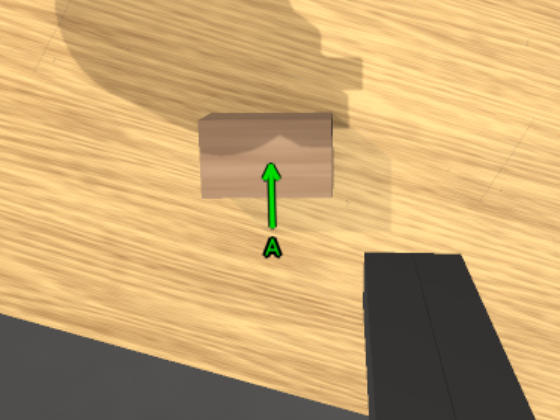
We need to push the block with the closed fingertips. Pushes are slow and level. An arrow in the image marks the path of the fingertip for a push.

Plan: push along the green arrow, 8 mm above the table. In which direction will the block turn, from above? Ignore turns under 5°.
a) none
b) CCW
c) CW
a
